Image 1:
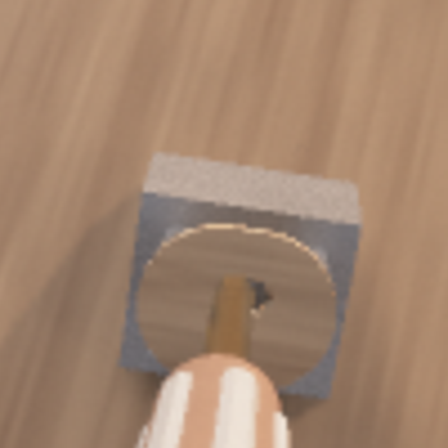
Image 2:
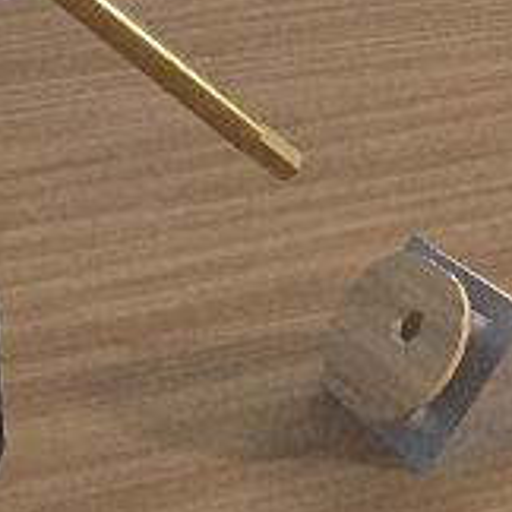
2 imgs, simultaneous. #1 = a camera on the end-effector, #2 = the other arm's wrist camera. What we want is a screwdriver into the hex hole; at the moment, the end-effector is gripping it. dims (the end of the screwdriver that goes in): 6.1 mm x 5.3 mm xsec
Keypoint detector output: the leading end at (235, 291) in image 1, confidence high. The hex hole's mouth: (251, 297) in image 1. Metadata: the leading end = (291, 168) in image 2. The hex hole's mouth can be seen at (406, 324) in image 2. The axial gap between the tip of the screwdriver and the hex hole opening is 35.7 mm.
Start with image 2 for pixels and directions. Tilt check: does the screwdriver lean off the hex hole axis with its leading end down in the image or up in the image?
down
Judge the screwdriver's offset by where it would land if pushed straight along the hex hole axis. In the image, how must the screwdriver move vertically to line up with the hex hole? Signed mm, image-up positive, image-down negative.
-12.6 mm
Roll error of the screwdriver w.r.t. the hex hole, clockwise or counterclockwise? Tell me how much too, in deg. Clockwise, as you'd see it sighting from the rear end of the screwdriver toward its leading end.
Unclear from this view: somewhere between 12.0° clockwise and 18.0° counterclockwise. I'd look again from closer, or from another side.
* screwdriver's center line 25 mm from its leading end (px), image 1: (229, 330)
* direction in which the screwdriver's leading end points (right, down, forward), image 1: [0.05, -0.30, 0.95]
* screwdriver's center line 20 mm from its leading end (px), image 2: (207, 100)
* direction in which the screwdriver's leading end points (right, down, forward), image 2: [0.65, 0.51, 0.56]
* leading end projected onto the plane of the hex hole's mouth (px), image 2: (434, 257)
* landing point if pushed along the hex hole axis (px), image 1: (241, 224)
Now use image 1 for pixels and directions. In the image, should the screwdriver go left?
No
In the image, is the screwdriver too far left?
Yes
